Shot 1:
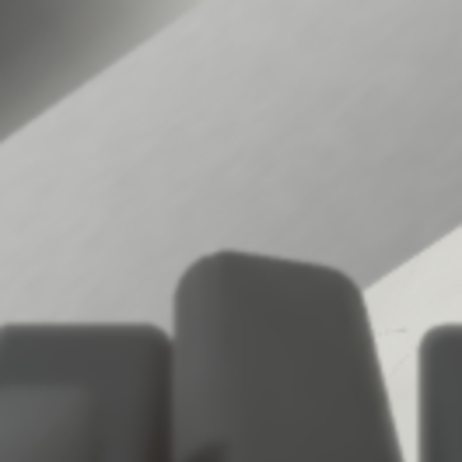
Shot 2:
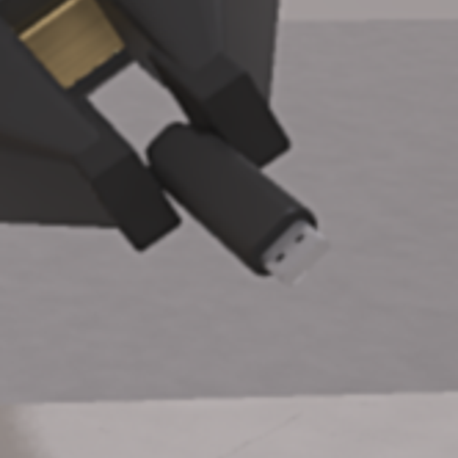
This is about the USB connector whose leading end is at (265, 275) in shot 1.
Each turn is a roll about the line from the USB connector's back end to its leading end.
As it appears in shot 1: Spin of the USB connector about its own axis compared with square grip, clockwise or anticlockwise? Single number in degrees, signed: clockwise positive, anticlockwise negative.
10.2

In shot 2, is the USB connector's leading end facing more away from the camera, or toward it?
Toward

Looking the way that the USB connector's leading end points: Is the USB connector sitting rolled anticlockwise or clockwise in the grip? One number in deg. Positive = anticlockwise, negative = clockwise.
-10.2

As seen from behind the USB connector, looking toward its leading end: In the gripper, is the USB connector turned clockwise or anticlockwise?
Clockwise
